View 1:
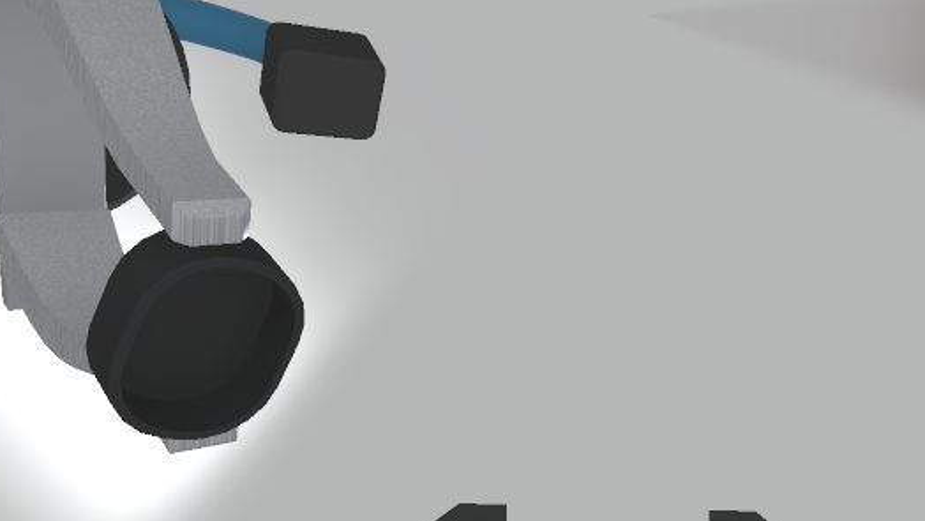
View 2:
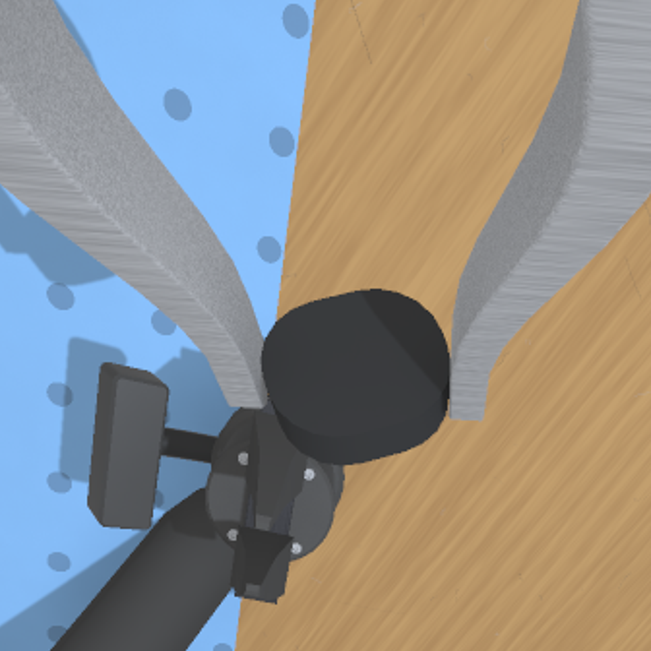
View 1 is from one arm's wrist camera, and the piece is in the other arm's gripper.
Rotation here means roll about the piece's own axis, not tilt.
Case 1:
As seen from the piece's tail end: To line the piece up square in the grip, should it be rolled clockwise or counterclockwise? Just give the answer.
clockwise
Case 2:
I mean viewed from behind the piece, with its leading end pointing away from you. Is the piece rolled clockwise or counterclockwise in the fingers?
counterclockwise
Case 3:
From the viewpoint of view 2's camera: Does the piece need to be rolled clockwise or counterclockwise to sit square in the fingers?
clockwise
